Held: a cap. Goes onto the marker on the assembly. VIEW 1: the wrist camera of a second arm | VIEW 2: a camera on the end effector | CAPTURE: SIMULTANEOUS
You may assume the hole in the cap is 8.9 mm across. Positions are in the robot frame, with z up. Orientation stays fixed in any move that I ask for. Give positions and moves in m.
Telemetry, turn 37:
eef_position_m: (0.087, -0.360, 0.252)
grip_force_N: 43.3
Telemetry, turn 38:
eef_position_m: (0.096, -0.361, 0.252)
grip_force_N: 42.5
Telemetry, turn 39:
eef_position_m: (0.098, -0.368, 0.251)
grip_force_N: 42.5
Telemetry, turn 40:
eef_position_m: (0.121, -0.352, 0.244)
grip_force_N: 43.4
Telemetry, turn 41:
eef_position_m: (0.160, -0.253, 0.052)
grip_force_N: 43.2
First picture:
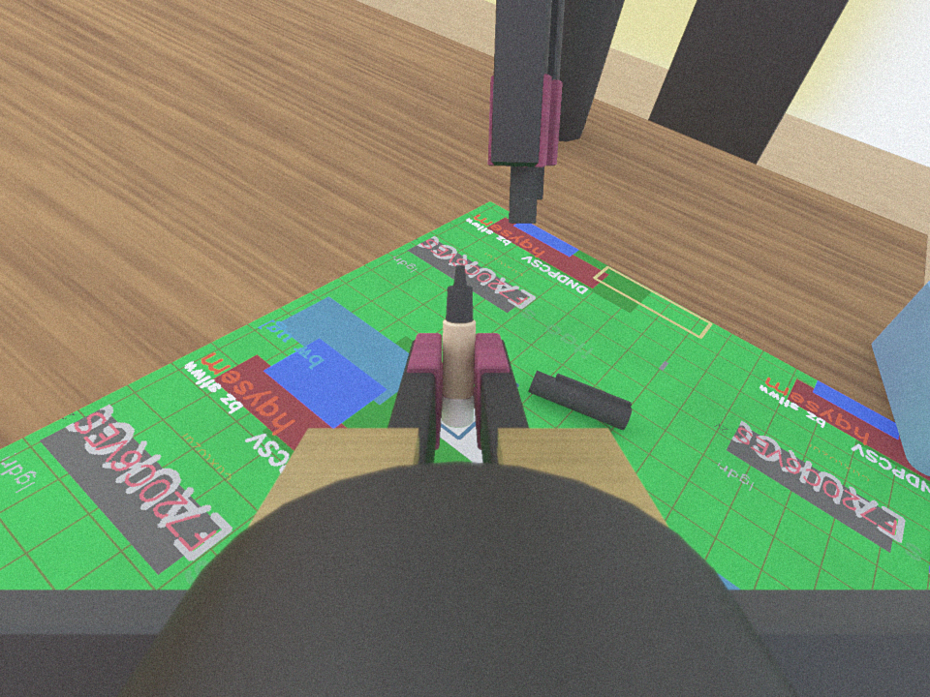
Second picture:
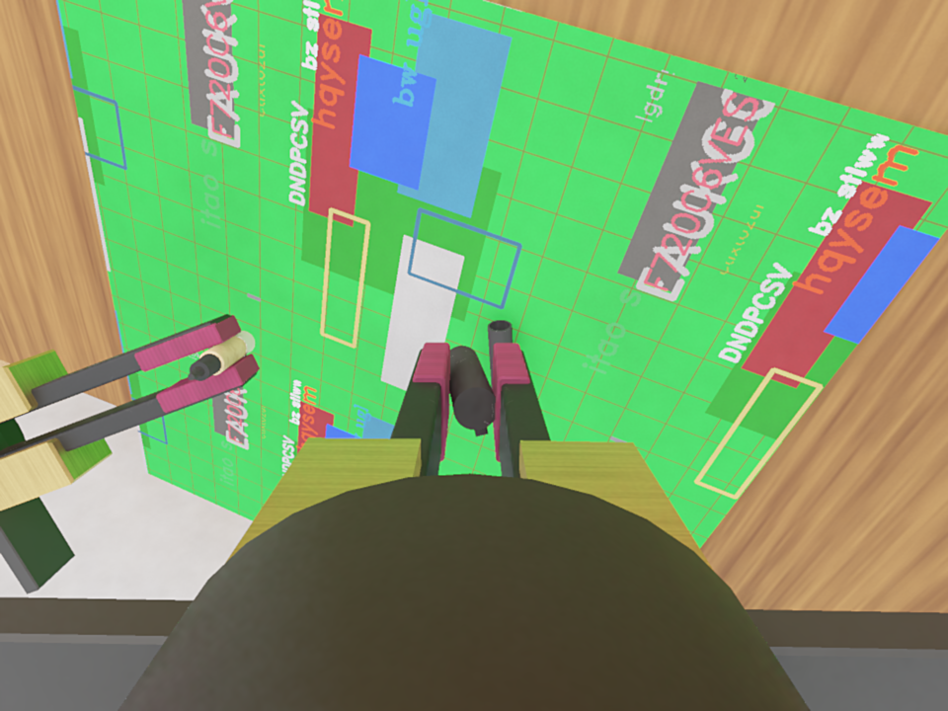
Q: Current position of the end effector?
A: (0.160, -0.253, 0.052)
